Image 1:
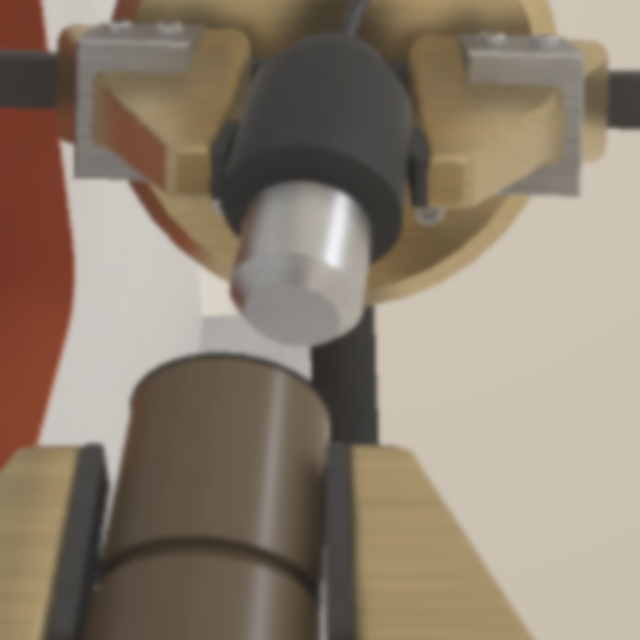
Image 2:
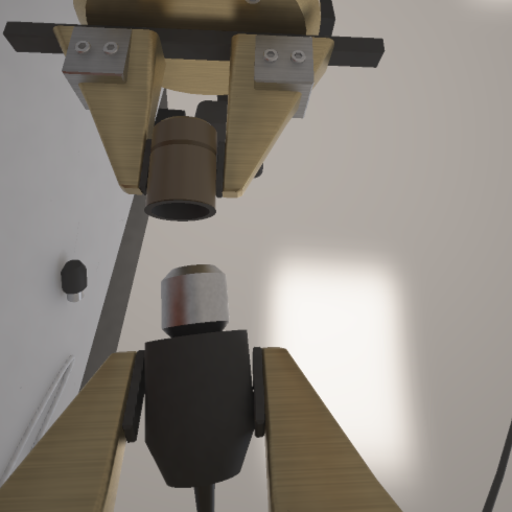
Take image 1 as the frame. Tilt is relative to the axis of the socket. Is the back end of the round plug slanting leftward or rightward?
It slants rightward.

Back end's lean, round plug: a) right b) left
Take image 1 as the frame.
a

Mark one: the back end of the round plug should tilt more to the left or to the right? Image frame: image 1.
left

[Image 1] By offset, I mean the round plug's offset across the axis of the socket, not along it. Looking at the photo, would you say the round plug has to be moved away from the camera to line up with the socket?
No

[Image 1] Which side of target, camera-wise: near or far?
Far.

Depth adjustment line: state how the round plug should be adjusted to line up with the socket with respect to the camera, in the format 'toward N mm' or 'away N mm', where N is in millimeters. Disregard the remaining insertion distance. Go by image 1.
toward 6 mm

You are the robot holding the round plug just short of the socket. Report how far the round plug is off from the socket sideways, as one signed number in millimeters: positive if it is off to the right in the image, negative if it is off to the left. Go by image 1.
+5 mm

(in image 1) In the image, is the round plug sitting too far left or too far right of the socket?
Right
